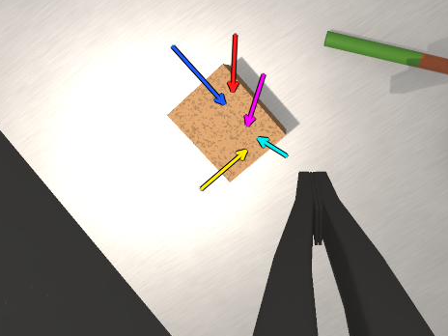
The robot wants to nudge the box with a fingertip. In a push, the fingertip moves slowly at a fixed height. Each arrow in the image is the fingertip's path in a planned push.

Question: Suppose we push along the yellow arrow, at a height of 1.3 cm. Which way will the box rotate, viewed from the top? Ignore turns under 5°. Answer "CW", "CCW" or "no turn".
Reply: CCW
